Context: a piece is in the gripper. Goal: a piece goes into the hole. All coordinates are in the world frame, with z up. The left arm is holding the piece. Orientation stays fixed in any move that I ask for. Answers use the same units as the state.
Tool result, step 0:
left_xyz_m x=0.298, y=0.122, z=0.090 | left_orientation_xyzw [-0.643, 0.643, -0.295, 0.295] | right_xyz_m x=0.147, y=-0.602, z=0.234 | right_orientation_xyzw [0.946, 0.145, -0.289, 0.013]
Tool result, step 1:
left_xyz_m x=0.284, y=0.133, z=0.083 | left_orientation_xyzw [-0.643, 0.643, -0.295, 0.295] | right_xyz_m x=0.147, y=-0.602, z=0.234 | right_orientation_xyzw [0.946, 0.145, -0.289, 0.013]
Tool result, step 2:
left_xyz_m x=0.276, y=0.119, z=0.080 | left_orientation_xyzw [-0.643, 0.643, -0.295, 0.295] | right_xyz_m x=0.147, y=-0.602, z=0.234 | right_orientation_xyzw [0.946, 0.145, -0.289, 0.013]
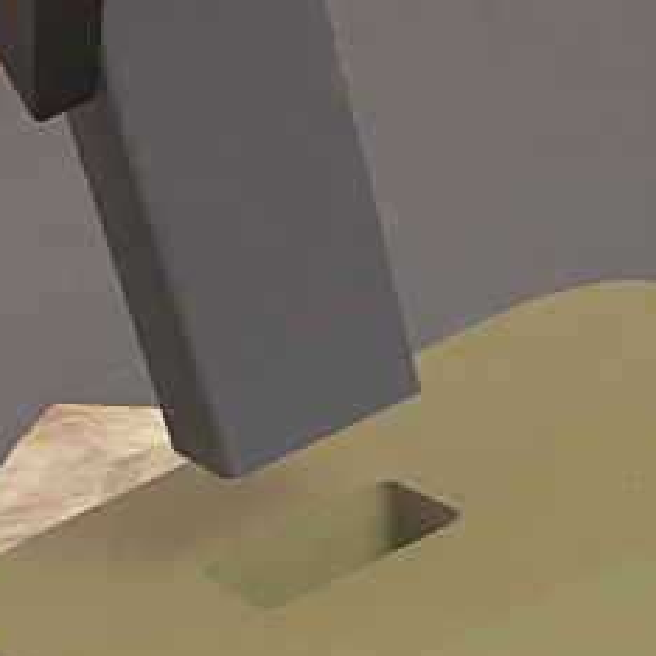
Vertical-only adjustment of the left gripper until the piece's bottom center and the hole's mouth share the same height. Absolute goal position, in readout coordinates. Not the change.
x=0.276, y=0.119, z=0.071
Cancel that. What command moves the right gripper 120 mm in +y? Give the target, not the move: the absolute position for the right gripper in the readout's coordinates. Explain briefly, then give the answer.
Now at x=0.147, y=-0.602, z=0.234
Move by x=0.000, y=0.120, z=0.000
x: 0.147 + 0.000 = 0.147
y: -0.602 + 0.120 = -0.482
z: 0.234 + 0.000 = 0.234
Answer: x=0.147, y=-0.482, z=0.234
